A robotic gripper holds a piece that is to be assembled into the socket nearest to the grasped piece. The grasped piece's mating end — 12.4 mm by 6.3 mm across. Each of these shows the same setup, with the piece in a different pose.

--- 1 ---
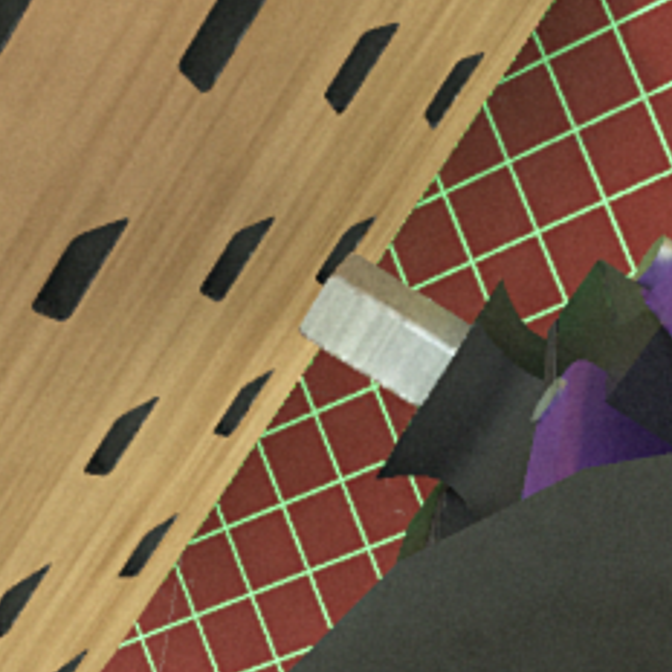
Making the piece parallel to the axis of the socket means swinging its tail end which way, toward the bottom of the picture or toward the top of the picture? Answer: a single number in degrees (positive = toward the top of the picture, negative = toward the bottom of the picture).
-8.0

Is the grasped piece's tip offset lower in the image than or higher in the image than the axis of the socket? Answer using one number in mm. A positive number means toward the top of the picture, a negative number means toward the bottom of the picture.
3.3

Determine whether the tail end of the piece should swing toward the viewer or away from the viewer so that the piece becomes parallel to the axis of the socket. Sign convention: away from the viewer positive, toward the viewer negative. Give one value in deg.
-14.3

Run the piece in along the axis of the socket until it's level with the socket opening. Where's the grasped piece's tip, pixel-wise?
(251, 239)

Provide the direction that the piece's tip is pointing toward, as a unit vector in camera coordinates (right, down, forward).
[-0.84, -0.54, -0.07]

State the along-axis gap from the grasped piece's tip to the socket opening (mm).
11.5

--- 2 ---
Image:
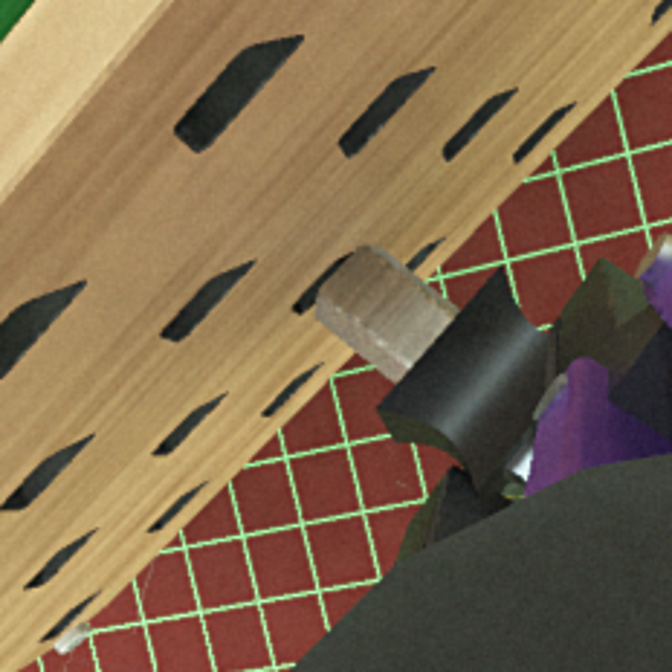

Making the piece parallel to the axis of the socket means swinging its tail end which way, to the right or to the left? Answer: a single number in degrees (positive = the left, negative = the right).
9.1

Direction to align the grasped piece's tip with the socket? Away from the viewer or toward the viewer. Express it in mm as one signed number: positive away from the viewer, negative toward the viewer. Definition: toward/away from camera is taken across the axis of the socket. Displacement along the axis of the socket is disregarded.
0.8

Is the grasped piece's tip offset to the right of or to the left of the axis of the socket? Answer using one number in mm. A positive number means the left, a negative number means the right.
-2.4

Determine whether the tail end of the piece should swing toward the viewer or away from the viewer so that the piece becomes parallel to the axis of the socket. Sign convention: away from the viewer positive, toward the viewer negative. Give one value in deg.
3.9

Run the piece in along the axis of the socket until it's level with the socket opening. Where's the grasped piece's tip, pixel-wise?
(338, 268)

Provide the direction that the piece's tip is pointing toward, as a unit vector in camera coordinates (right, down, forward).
[-0.78, -0.60, 0.16]

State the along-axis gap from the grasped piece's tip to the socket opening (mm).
1.0

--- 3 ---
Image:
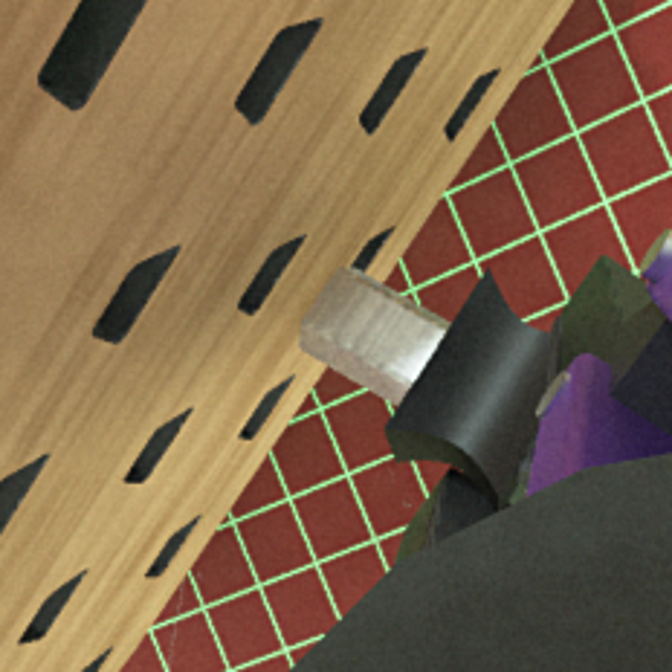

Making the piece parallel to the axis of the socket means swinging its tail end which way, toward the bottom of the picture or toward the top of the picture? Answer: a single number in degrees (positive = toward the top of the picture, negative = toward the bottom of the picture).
-8.5

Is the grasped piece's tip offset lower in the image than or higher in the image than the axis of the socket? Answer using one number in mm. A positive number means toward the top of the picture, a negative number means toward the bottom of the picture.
2.0

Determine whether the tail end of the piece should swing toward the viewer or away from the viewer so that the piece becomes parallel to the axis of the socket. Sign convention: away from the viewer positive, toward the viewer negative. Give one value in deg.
-2.4

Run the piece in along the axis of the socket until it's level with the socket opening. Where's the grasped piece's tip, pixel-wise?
(277, 263)

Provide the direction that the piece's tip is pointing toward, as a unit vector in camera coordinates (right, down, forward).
[-0.87, -0.49, 0.09]

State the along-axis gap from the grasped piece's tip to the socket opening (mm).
7.6

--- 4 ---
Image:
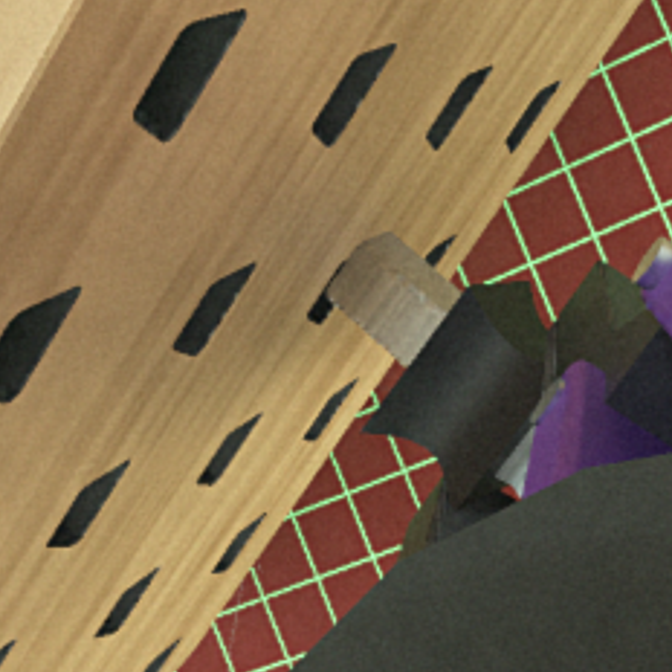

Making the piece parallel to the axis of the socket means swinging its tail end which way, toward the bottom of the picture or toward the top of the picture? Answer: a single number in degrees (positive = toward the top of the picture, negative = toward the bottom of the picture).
1.5

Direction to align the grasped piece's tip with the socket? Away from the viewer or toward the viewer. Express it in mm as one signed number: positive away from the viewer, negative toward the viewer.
1.2

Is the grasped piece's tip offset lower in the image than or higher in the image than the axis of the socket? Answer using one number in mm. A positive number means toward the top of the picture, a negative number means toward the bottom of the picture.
3.3

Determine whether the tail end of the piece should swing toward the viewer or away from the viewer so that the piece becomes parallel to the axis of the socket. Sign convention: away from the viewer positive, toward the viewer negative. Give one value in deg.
1.7

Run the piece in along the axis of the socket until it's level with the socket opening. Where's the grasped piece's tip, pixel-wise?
(350, 266)

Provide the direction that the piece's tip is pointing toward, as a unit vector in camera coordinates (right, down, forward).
[-0.76, -0.62, 0.21]

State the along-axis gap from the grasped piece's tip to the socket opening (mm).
0.3

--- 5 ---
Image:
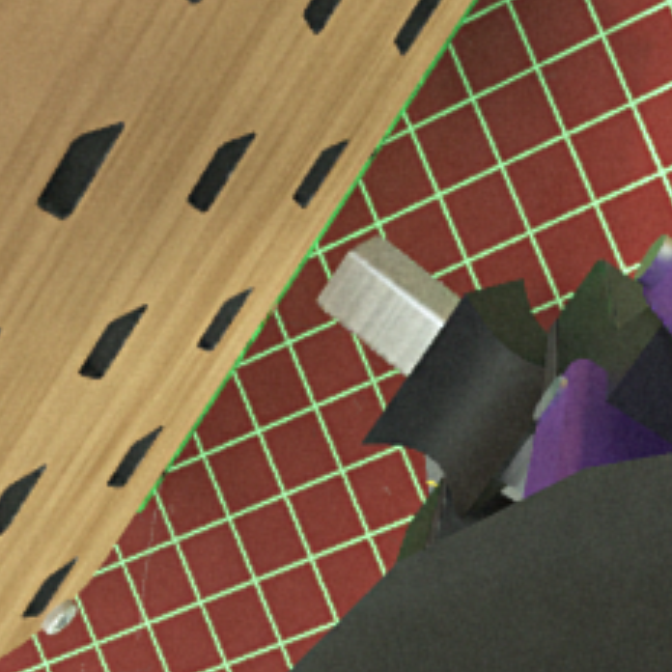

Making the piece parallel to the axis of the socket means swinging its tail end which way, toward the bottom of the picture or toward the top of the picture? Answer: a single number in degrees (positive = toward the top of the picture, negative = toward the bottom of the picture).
0.0

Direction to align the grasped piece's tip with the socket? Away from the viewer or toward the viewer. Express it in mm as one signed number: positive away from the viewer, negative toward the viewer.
0.0

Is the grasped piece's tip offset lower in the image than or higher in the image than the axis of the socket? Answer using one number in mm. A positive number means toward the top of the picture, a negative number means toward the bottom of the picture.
0.0

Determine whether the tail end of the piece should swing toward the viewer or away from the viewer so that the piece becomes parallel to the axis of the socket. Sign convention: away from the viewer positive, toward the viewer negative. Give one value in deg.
0.0

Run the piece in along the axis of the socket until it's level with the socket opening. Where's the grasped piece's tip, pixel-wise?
(217, 173)

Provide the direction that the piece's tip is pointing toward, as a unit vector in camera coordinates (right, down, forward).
[-0.78, -0.60, 0.16]

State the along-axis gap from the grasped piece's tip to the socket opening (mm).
21.5

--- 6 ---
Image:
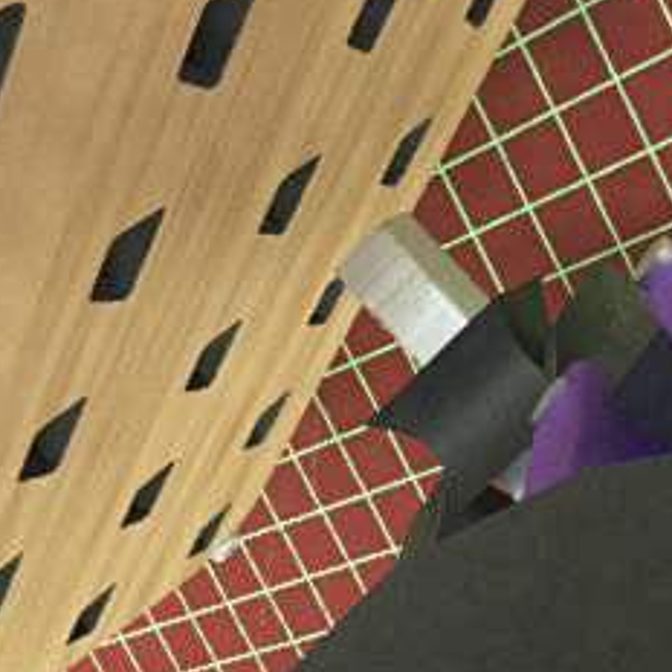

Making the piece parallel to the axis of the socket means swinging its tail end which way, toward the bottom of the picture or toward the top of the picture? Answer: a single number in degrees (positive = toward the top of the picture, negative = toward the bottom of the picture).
8.5

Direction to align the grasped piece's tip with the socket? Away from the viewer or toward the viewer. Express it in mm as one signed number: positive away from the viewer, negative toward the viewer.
-0.1

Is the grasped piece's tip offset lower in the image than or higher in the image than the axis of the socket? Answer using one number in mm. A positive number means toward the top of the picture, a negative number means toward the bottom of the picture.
1.6

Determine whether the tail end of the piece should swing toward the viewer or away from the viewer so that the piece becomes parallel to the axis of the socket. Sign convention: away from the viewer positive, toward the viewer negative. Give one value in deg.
-6.6

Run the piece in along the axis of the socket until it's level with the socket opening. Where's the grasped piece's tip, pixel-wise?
(295, 190)

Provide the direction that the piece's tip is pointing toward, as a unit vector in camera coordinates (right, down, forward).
[-0.68, -0.73, 0.06]

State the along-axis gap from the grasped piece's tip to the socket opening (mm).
11.4

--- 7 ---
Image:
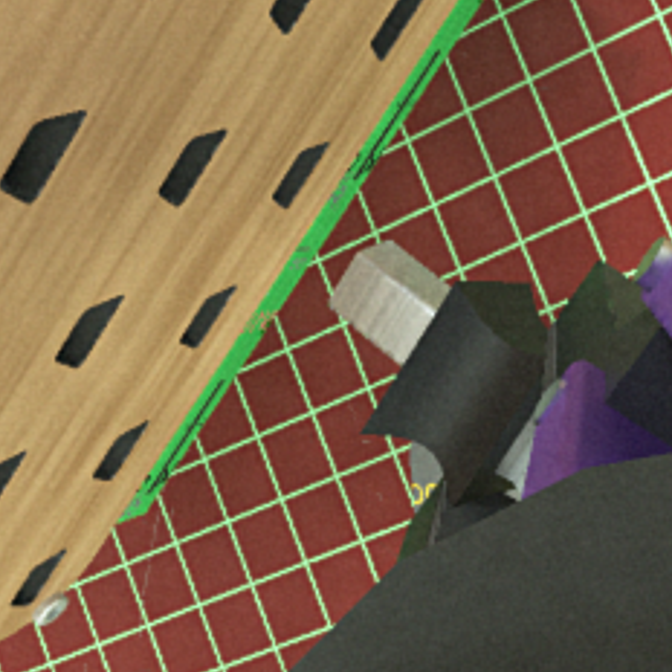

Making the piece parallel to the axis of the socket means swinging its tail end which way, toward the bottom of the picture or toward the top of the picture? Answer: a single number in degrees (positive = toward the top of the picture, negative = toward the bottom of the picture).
-0.7

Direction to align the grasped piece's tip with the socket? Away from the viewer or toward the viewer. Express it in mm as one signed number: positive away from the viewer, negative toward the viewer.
-1.9

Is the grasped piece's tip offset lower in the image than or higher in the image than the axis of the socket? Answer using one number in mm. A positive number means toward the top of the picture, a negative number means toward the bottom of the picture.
2.9

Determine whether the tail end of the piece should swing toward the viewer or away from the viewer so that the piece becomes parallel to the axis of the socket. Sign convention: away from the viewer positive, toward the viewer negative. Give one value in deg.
5.6

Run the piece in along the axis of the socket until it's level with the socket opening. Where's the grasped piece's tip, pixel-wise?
(209, 156)

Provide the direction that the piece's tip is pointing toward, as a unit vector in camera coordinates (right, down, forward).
[-0.77, -0.57, 0.30]

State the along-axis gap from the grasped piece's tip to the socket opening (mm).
27.0

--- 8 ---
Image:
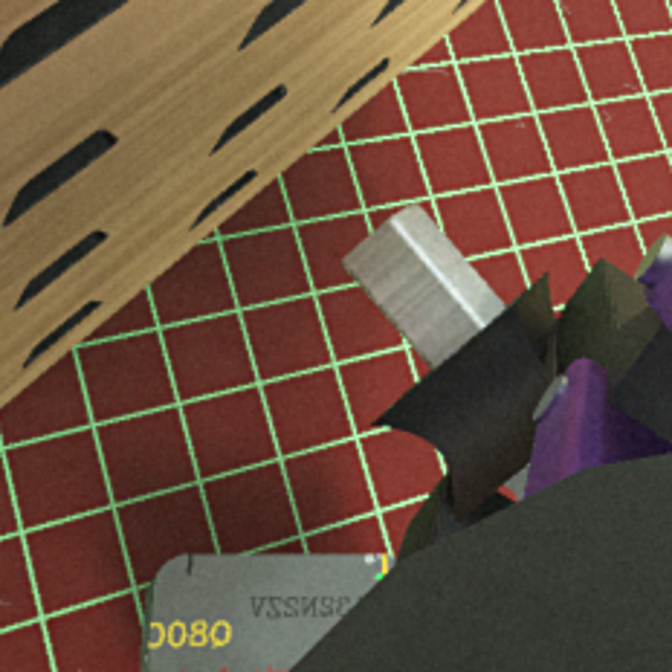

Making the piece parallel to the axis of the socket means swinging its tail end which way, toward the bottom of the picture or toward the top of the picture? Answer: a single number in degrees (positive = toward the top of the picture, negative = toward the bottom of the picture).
5.1

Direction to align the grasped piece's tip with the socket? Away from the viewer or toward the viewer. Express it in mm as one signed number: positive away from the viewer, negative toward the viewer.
2.0

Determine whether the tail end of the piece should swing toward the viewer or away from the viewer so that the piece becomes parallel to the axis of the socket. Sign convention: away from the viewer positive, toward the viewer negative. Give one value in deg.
0.9

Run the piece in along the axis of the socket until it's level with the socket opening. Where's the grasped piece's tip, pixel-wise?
(247, 114)

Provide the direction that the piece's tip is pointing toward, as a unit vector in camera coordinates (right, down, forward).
[-0.65, -0.76, -0.04]

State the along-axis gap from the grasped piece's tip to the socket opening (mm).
20.6
